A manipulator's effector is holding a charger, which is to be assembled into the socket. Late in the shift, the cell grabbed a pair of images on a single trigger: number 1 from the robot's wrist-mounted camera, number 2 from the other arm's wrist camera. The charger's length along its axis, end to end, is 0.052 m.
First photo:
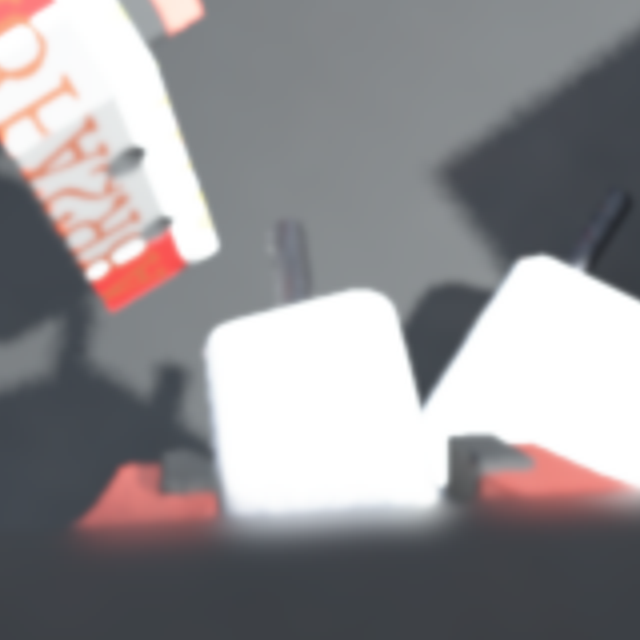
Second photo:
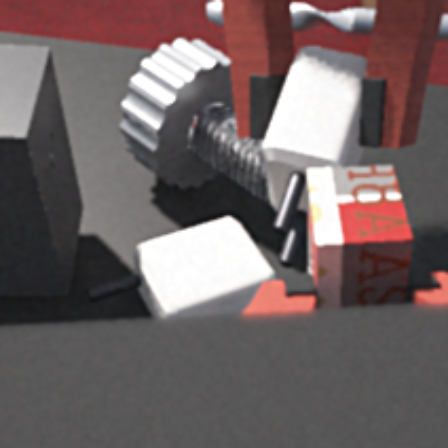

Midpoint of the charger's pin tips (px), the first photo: (304, 284)
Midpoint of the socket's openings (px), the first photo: (144, 197)
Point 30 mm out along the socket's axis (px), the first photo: (269, 401)
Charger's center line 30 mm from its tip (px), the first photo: (332, 473)
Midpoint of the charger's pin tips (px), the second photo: (282, 249)
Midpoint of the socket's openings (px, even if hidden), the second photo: (336, 256)
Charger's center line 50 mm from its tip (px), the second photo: (336, 91)
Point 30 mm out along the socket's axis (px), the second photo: (325, 182)
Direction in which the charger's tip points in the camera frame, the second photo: [-0.29, 0.91, -0.29]
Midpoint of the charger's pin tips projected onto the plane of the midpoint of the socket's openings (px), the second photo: (285, 292)
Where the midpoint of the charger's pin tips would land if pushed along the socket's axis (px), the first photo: (239, 182)
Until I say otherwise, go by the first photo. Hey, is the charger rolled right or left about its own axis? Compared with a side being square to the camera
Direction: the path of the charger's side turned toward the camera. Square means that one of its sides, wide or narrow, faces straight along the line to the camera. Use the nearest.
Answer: Left
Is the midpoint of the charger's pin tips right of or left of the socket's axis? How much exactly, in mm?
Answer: Right, 11 mm
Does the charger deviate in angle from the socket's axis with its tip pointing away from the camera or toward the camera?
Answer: Away
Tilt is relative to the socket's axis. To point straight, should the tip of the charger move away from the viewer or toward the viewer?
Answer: toward
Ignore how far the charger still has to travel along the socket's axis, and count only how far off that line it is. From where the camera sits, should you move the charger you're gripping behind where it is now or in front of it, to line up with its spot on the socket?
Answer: In front
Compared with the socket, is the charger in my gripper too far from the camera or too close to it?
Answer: It's too far from the camera.
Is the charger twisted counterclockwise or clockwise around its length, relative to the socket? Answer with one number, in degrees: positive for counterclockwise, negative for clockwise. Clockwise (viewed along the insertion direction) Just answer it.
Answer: +1
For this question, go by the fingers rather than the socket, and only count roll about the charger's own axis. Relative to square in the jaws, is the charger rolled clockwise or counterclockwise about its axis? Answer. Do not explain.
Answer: Counterclockwise
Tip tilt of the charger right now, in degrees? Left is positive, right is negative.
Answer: -18°
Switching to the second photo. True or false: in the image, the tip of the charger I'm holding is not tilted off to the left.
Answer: False
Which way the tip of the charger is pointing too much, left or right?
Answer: It points too much to the left.
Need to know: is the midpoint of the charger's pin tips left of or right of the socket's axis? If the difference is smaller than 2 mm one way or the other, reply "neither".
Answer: Left
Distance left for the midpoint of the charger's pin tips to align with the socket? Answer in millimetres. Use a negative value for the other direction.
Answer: -13
